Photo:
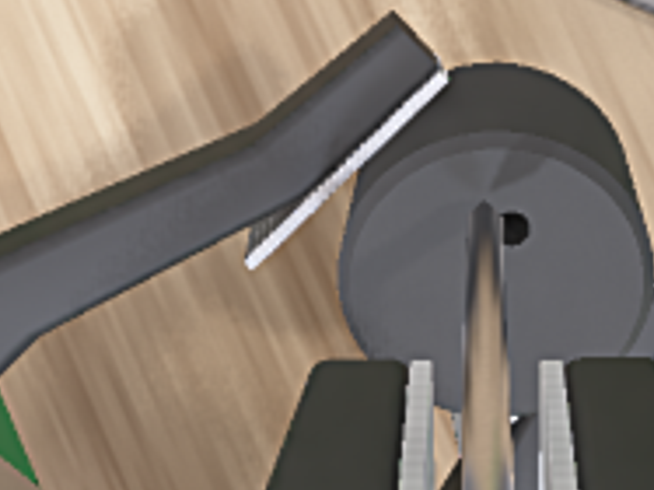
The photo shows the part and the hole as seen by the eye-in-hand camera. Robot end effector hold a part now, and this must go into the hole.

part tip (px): [483, 202]
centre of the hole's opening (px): [511, 228]
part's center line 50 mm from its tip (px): [486, 417]
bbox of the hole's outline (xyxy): [493, 211, 530, 245]
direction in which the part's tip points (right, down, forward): [-0.01, -0.35, 0.94]
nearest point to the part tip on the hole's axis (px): [512, 235]
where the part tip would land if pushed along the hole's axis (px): [483, 196]
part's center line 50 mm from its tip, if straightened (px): [486, 428]

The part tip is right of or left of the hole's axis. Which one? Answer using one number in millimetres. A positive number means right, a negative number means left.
-3.3

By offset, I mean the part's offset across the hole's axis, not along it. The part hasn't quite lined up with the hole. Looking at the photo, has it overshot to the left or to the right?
It has overshot to the left.

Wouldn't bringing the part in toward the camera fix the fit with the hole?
No

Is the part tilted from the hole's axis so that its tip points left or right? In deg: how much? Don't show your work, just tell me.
0°
